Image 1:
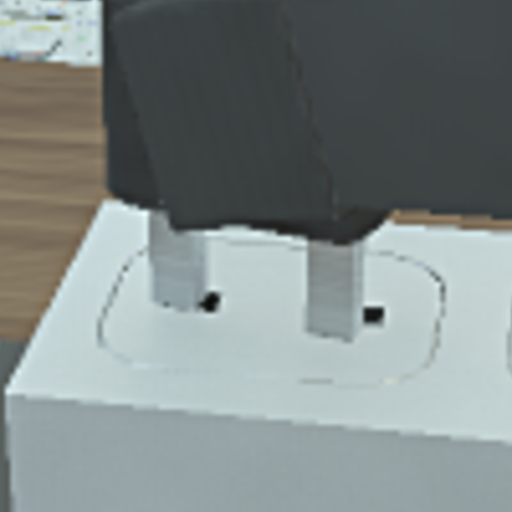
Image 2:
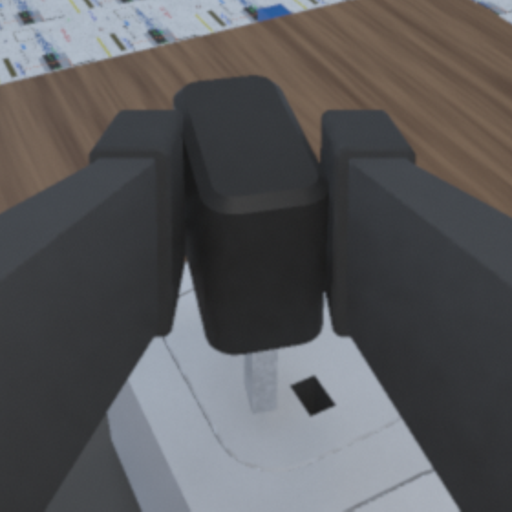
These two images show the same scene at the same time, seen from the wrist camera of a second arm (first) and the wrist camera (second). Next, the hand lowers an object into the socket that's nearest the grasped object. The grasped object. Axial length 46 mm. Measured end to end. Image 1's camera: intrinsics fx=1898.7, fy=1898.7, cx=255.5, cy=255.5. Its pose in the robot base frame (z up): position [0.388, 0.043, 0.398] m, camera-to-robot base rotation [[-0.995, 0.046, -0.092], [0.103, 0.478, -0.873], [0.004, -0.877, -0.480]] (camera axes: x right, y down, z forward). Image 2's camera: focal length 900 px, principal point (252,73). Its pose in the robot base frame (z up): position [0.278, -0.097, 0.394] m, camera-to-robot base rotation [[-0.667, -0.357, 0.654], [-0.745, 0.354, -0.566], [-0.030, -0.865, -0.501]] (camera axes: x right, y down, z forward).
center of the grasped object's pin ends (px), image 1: (255,317)
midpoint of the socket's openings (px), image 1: (273,307)
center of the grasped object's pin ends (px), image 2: (246,350)
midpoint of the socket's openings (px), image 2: (281,351)
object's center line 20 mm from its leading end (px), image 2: (245,261)
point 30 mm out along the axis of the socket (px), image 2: (279,219)
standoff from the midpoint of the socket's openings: 2 mm
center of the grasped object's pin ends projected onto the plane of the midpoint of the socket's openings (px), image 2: (246,358)
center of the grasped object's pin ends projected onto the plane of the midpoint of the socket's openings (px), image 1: (255,330)
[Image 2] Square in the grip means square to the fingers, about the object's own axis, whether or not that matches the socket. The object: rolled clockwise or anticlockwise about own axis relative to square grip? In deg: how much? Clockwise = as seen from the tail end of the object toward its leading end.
anticlockwise, 13°
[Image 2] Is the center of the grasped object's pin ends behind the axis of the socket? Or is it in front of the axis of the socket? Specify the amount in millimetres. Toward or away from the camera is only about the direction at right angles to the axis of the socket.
in front, 1 mm
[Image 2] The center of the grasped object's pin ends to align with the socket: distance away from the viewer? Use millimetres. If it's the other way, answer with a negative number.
+1
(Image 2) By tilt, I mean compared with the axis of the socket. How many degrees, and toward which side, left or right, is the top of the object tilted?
2 degrees, right
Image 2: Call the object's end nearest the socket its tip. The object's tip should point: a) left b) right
b
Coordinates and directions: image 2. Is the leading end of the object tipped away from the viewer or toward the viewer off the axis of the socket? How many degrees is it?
toward, 2°
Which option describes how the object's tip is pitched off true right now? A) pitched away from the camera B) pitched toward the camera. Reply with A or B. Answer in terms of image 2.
B
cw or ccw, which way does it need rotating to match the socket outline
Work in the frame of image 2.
ccw
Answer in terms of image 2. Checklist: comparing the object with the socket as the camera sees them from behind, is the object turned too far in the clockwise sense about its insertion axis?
Yes
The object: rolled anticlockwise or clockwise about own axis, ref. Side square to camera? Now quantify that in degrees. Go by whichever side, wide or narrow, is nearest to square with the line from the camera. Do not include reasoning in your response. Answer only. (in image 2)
anticlockwise, 12°
